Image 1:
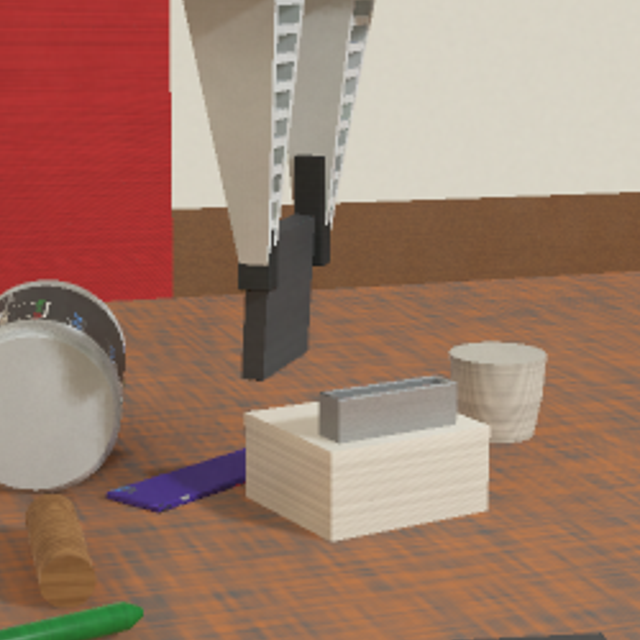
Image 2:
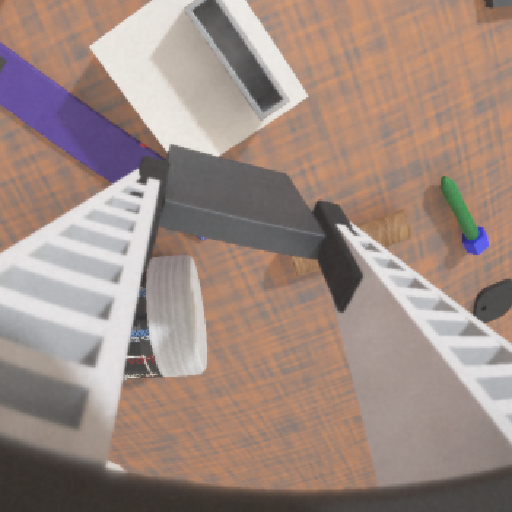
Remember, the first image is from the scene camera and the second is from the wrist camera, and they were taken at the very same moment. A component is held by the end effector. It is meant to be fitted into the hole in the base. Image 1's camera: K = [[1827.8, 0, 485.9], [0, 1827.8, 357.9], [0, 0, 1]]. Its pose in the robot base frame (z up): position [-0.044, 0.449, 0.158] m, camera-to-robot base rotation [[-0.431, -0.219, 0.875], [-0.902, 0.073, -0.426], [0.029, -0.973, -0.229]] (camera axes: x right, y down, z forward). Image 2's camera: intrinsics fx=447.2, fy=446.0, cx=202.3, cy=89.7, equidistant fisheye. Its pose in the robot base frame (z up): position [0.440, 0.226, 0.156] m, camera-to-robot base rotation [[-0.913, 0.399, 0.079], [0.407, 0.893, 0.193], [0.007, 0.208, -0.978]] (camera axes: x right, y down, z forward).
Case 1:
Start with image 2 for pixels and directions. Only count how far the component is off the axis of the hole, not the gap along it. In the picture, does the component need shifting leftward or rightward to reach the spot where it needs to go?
It needs shifting rightward.

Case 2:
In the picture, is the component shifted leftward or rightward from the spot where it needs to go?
It's shifted leftward.

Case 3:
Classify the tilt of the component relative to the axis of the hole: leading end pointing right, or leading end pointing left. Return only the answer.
left

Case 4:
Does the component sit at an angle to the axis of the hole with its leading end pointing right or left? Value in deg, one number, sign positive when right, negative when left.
-3

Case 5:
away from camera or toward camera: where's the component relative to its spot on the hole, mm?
away from camera, 31.4 mm

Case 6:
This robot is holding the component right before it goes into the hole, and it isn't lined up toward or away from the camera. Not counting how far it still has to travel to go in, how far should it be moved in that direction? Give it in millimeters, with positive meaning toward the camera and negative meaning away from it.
+31.4 mm

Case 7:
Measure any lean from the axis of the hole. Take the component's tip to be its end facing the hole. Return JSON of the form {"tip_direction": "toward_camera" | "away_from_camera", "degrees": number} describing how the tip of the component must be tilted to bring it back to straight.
{"tip_direction": "toward_camera", "degrees": 2}

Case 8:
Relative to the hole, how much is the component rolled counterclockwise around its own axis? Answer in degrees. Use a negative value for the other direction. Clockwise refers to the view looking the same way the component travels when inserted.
39

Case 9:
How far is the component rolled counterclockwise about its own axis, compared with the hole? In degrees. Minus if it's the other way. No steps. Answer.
39

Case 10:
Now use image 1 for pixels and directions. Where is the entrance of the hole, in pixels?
[389, 386]

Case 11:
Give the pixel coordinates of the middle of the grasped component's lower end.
[275, 364]

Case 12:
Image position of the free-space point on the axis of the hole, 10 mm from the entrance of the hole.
[389, 353]

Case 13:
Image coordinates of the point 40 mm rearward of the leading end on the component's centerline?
[282, 231]

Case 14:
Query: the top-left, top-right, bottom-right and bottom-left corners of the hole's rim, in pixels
[327, 392], [434, 376], [448, 381], [341, 397]

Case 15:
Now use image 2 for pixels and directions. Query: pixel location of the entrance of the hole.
[238, 56]

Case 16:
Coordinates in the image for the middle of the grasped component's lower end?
[226, 169]

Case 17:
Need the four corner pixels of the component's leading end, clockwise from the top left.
[170, 143], [286, 173], [280, 192], [164, 163]

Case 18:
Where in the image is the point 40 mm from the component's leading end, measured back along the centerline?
[243, 229]

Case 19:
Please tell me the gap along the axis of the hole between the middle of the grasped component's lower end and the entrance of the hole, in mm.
5.1 mm

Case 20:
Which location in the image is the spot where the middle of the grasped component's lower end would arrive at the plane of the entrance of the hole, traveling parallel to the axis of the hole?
[225, 163]

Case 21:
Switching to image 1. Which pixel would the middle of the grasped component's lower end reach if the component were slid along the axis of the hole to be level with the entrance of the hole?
[275, 381]

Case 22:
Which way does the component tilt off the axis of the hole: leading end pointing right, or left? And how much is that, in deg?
left, 3 deg

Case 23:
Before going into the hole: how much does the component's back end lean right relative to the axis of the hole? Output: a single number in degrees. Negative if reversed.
3
